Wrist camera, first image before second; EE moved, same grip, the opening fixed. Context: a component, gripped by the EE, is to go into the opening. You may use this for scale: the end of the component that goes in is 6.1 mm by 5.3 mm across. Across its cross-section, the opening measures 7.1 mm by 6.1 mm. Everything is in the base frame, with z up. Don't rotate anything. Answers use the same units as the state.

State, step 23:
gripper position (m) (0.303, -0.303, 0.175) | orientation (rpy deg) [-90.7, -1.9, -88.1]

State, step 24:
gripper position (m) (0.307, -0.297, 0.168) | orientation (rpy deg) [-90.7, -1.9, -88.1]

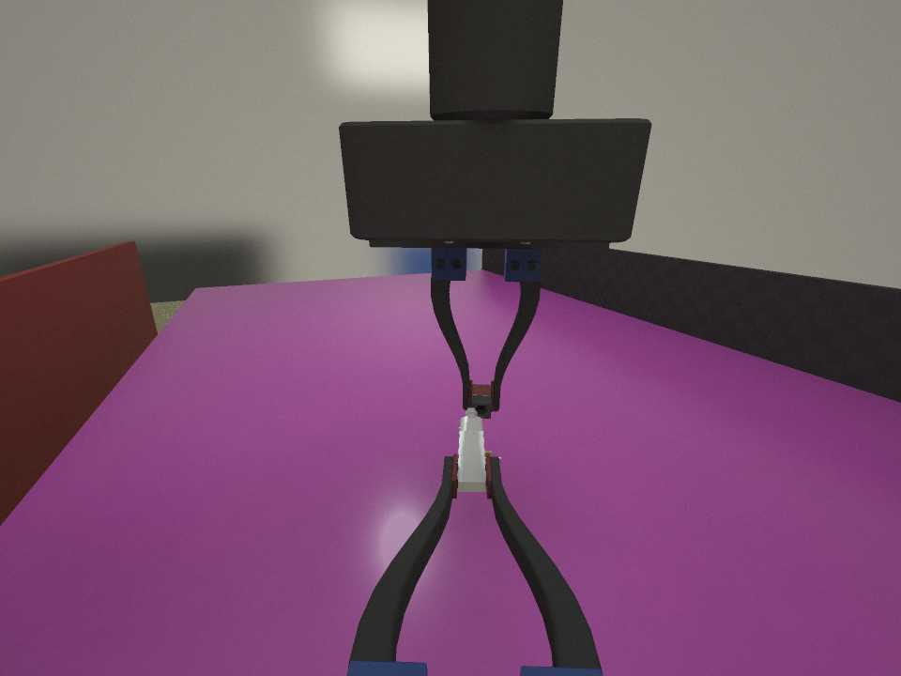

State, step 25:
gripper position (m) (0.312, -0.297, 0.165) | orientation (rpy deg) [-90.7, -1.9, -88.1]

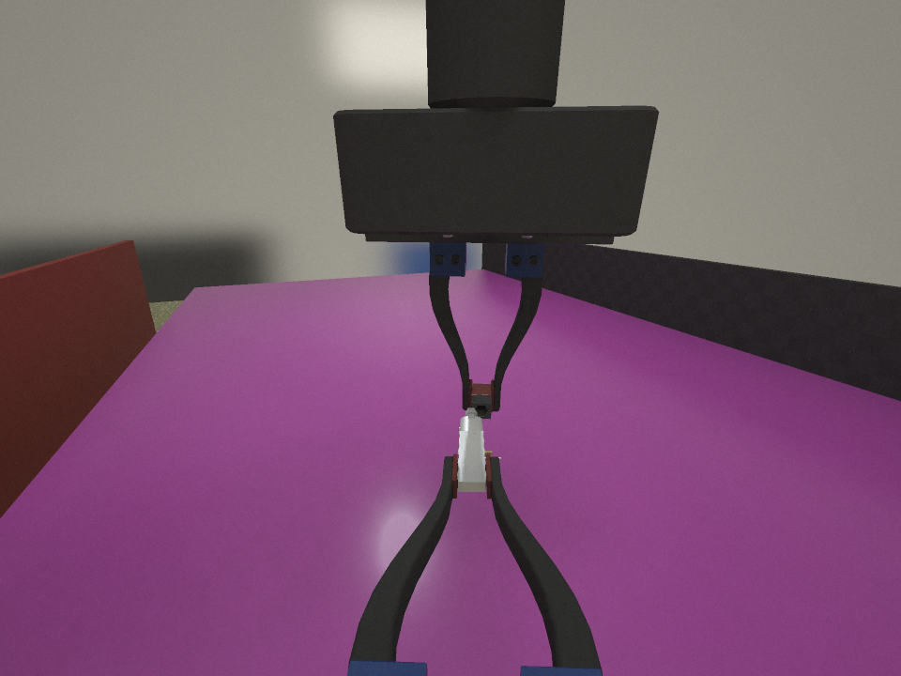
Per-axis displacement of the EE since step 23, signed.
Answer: (0.009, 0.006, -0.010)
